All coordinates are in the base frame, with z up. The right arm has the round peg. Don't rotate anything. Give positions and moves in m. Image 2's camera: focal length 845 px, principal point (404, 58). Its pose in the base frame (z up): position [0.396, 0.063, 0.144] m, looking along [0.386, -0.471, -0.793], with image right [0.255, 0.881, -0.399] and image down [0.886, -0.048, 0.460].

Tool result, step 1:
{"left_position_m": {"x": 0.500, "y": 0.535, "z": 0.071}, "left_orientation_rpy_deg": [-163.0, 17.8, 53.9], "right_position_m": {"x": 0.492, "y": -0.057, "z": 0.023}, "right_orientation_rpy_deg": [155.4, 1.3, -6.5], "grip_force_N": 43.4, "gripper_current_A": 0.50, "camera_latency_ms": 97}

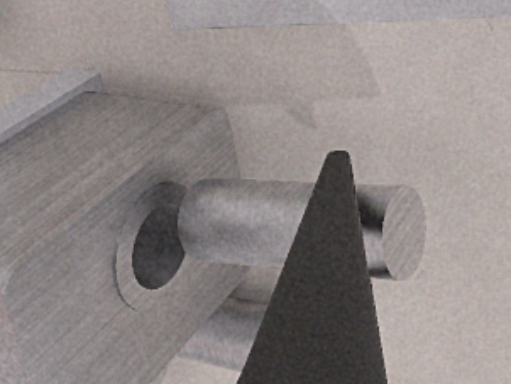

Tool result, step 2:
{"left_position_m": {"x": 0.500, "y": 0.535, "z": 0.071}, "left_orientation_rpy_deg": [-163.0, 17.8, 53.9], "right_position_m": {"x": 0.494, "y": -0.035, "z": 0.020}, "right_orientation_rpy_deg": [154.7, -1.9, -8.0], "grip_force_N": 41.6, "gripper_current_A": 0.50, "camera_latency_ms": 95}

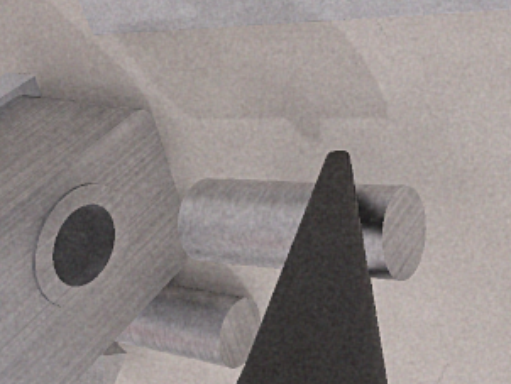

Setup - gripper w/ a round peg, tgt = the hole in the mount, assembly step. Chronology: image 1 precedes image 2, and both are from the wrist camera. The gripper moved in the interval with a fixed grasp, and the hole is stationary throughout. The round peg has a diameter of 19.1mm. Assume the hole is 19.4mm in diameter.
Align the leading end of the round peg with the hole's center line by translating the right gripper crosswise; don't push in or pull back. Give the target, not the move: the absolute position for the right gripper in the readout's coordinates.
{"x": 0.498, "y": -0.036, "z": 0.032}

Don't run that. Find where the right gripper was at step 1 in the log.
{"x": 0.492, "y": -0.057, "z": 0.023}

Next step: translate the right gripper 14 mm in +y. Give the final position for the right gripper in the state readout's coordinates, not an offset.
{"x": 0.494, "y": -0.021, "z": 0.020}
